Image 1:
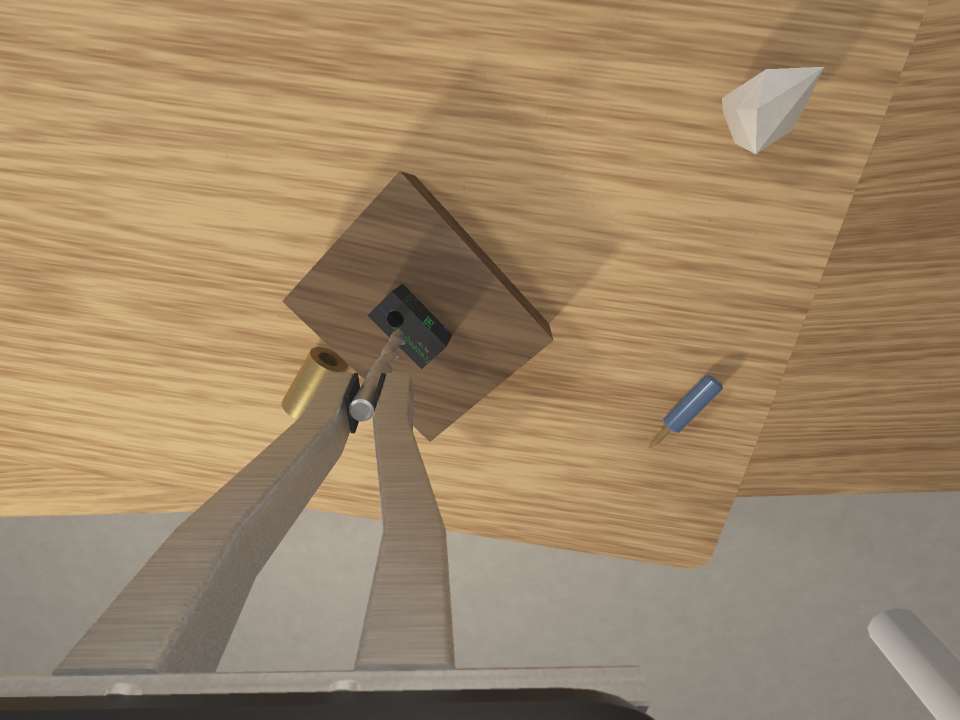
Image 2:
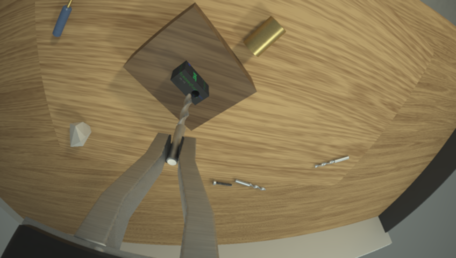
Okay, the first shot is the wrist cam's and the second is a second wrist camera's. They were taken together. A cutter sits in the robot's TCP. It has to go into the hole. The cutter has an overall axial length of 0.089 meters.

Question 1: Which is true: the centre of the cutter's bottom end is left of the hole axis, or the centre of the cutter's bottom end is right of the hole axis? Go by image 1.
Right
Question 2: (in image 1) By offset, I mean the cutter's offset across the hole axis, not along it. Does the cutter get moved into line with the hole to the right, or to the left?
left
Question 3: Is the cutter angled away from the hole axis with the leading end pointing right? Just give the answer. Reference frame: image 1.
No
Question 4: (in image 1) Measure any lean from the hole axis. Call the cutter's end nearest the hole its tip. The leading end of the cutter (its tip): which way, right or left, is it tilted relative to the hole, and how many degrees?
Left, 6°
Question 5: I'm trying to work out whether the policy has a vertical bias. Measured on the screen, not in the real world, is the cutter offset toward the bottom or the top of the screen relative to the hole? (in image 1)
Bottom
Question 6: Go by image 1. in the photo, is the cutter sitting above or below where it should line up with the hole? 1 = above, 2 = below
2
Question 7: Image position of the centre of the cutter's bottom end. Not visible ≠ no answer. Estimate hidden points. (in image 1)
(399, 336)
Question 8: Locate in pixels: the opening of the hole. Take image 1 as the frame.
(395, 319)
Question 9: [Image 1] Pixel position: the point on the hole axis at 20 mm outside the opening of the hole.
(385, 328)
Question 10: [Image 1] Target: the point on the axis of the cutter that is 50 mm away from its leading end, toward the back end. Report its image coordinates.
(382, 370)
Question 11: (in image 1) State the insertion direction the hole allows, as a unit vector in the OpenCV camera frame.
[0.08, -0.33, 0.94]
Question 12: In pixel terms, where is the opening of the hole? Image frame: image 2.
(195, 93)
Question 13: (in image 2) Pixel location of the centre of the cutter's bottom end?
(189, 96)
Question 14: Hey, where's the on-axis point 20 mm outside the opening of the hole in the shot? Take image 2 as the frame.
(194, 104)
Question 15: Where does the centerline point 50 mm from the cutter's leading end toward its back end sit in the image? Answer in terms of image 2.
(180, 127)
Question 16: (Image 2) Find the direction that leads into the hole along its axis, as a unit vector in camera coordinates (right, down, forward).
[-0.09, -0.66, 0.74]
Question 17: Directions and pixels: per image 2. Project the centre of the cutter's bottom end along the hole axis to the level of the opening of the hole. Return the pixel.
(190, 89)
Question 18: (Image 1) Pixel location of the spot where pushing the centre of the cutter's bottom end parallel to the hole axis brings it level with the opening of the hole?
(406, 328)
